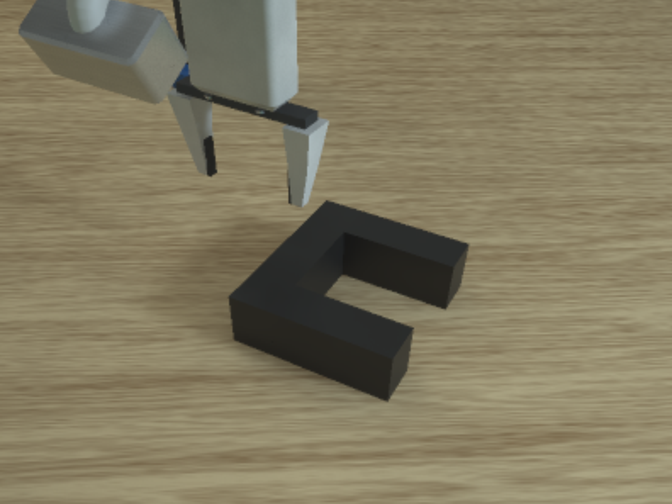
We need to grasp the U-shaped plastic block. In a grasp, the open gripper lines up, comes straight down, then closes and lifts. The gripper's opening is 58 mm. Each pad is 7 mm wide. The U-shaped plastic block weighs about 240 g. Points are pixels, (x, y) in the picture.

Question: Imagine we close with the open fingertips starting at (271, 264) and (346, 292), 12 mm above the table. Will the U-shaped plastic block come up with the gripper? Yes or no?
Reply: Yes
